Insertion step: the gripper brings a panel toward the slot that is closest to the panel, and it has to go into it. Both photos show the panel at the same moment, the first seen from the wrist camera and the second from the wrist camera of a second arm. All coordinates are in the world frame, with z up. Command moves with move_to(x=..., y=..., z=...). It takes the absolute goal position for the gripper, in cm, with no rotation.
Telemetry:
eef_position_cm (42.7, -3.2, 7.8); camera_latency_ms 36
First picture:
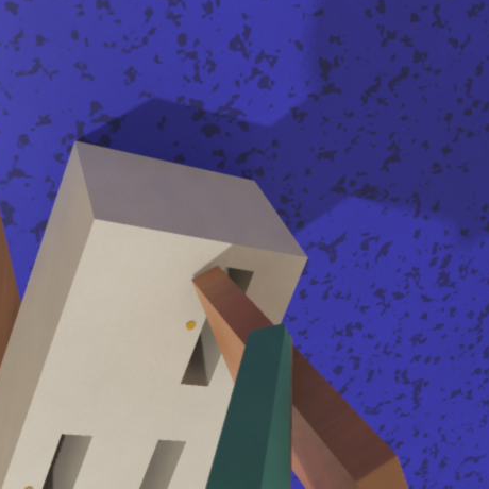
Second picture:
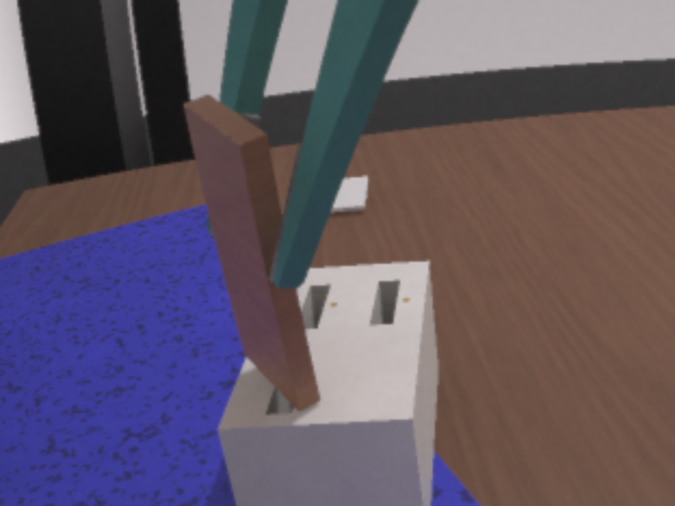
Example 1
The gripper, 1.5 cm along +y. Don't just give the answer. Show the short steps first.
Now at (42.7, -3.2, 7.8)
Move by (0.0, 1.5, 0.0)
x: 42.7 + 0.0 = 42.7
y: -3.2 + 1.5 = -1.7
z: 7.8 + 0.0 = 7.8
Final answer: move_to(x=42.7, y=-1.7, z=7.8)
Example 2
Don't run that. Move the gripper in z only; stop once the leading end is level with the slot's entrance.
move_to(x=42.7, y=-3.2, z=7.5)
